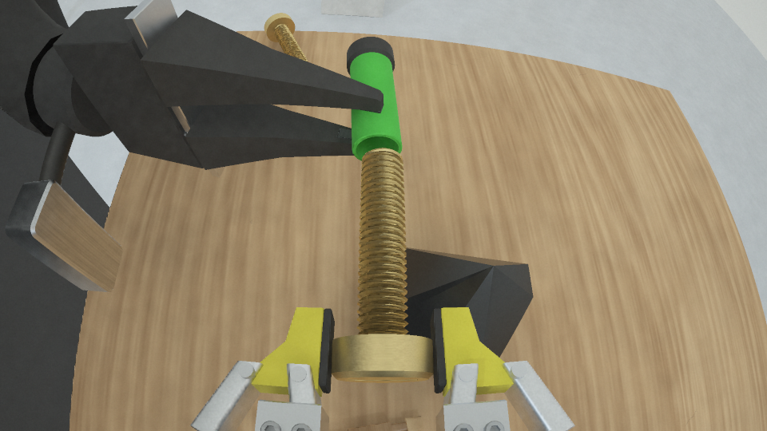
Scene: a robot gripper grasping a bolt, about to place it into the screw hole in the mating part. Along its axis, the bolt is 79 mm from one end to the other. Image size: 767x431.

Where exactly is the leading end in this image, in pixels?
(382, 159)
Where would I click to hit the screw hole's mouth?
(377, 149)
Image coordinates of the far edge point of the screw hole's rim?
(378, 162)
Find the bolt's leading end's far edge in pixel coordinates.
(383, 170)
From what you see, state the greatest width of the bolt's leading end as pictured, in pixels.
38 px
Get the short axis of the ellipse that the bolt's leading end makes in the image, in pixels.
22 px
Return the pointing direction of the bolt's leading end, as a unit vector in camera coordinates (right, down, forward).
[0.00, -0.88, 0.47]
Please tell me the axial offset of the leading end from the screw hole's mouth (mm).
5 mm
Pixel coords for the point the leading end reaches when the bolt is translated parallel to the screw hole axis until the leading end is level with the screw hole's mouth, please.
(381, 149)
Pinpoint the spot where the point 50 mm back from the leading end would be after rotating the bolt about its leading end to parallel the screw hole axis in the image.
(393, 288)
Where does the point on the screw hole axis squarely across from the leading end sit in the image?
(378, 160)
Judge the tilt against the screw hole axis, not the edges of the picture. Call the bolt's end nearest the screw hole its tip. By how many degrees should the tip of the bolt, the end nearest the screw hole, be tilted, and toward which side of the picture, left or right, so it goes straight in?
3.9° to the left
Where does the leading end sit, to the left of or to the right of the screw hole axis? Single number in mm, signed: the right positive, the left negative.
2
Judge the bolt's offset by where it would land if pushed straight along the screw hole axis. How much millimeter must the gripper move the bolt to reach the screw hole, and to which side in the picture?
2 mm to the left
